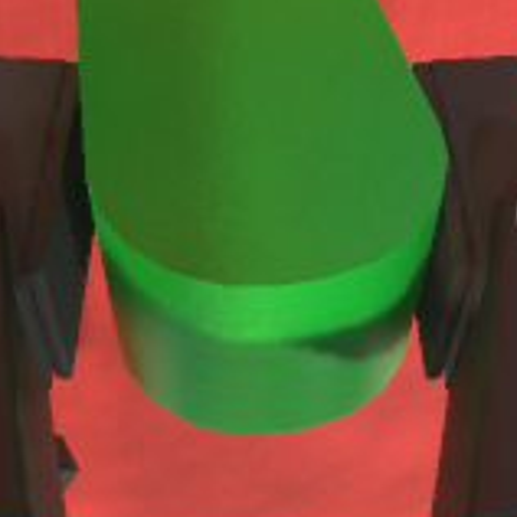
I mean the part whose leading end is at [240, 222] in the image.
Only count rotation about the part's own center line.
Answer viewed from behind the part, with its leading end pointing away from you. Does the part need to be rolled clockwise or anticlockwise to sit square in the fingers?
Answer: clockwise
